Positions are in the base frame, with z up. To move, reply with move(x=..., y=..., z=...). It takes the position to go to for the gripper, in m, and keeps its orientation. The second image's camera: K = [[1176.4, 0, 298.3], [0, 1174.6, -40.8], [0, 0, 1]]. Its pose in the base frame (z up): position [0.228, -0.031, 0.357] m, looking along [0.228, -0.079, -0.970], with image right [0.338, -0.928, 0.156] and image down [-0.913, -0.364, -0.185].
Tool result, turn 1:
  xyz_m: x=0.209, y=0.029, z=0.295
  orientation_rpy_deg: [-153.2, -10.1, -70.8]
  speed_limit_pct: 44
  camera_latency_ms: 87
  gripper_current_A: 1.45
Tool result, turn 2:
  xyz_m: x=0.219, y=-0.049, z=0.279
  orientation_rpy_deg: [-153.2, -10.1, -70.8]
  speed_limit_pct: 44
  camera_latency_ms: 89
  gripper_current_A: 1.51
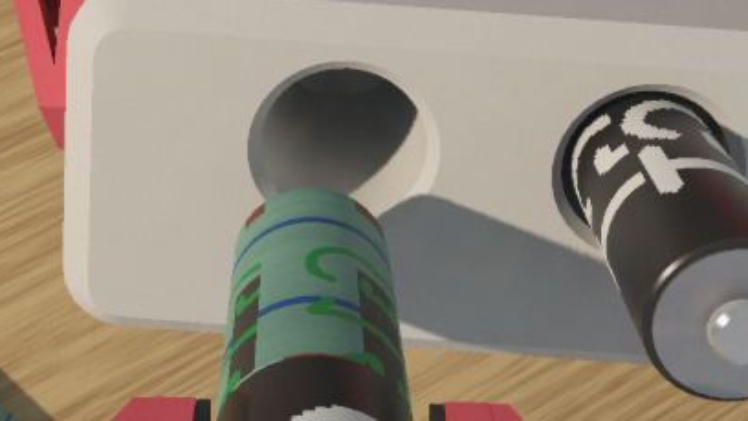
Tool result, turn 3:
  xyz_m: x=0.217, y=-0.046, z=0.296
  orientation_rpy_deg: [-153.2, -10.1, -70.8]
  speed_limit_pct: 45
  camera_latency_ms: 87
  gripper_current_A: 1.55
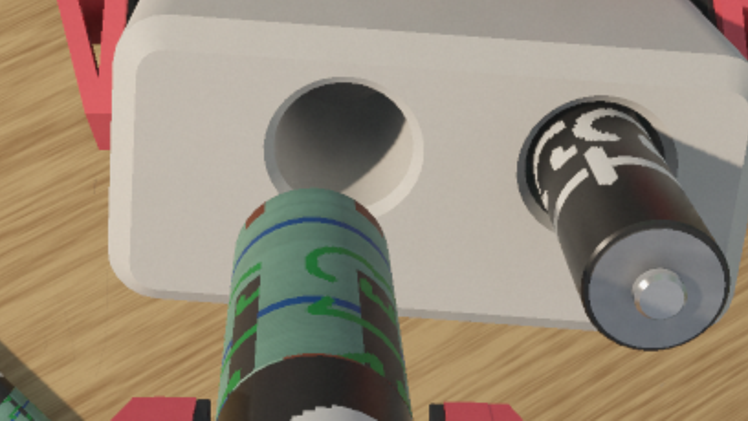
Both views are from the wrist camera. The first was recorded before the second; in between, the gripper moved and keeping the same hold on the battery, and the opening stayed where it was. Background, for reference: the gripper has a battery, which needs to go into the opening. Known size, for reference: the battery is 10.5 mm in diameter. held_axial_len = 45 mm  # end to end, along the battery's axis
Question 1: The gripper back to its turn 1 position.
move(x=0.209, y=0.029, z=0.295)
